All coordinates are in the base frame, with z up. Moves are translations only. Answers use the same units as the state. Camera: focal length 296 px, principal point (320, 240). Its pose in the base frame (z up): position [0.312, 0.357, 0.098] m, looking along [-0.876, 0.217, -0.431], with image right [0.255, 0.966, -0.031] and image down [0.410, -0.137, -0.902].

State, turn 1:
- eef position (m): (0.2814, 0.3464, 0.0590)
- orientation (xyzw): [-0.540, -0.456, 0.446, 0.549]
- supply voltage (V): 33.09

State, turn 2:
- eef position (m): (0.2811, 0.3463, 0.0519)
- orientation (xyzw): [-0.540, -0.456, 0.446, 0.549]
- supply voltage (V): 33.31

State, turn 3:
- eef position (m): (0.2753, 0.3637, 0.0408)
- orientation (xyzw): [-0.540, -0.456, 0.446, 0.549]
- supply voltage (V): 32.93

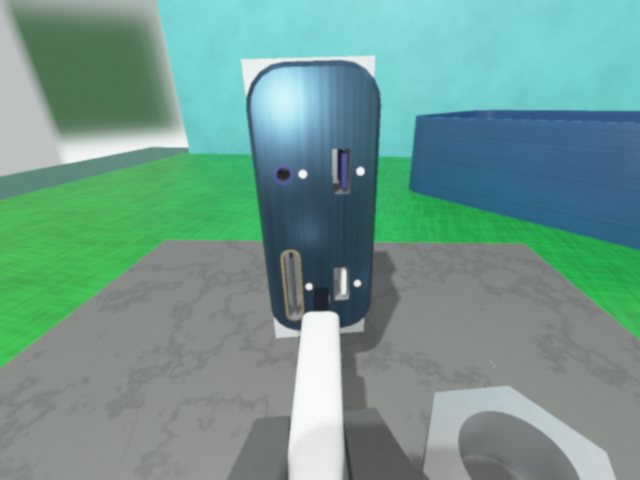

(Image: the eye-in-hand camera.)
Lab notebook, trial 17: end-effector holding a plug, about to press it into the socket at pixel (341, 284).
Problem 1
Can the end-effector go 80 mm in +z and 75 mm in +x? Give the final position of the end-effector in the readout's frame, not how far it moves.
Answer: (0.3503, 0.3637, 0.1208)
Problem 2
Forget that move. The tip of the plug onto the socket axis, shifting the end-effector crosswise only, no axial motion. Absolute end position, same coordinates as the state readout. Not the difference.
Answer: (0.2766, 0.3705, 0.0412)
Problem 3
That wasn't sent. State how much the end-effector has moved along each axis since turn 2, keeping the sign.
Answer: (-0.0058, 0.0174, -0.0111)
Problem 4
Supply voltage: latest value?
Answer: 32.93 V
